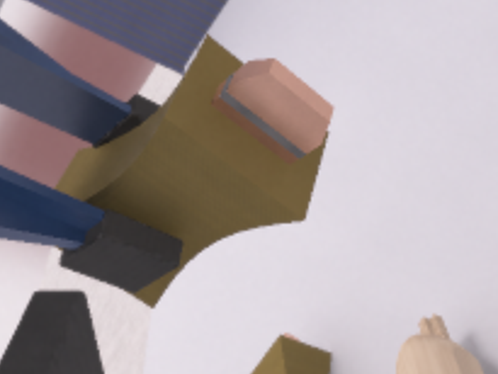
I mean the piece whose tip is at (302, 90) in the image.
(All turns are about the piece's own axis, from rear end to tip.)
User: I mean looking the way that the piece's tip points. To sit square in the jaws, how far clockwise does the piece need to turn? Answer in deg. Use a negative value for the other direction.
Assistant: 12
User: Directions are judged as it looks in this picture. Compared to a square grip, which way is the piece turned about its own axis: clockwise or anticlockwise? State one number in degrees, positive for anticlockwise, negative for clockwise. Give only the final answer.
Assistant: -12
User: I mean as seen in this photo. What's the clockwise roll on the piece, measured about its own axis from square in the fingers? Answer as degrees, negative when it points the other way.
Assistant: 12
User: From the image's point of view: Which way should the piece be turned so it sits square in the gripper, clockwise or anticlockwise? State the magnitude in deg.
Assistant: 12 deg anticlockwise
